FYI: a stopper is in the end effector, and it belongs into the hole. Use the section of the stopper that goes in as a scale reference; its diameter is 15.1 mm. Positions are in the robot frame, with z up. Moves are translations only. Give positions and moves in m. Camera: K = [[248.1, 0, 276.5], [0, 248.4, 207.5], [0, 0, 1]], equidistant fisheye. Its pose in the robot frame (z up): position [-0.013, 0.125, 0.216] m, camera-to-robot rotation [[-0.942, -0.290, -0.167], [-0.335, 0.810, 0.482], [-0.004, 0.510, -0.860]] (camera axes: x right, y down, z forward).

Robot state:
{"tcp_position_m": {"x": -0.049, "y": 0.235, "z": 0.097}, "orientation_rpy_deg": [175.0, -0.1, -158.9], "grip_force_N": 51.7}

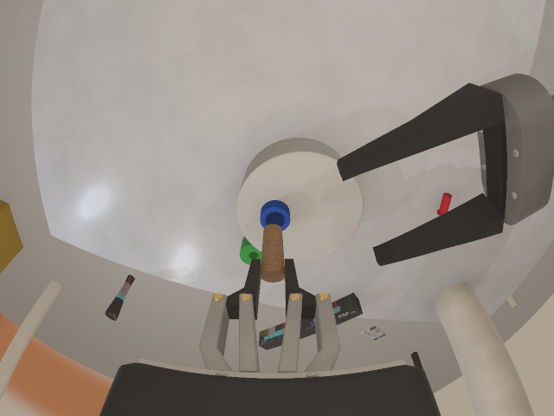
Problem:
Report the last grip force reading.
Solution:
51.7 N
